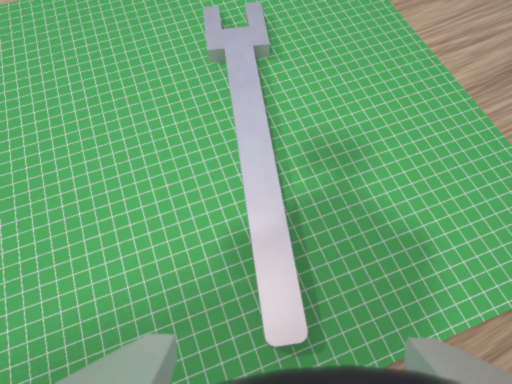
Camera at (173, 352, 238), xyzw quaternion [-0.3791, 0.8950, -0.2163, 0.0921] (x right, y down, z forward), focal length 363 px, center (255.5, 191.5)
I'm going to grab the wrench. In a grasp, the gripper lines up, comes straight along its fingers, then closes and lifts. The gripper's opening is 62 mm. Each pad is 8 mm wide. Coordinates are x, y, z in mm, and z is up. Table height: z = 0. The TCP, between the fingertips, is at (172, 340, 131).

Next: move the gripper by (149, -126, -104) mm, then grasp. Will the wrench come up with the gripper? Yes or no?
No
